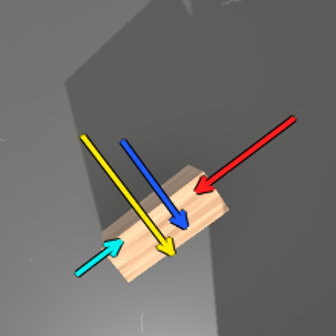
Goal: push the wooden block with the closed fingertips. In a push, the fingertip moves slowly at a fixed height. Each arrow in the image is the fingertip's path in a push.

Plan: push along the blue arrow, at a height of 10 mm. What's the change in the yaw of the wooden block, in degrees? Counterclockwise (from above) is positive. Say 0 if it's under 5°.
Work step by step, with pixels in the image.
The push goes from (123, 142) to (184, 226).
In the image, it goes mostly down.
The center of mass is at (159, 222).
The push's line passes right of the center of mass.
Pushing down, right of the center of mass, turns it clockwise.
Answer: -39
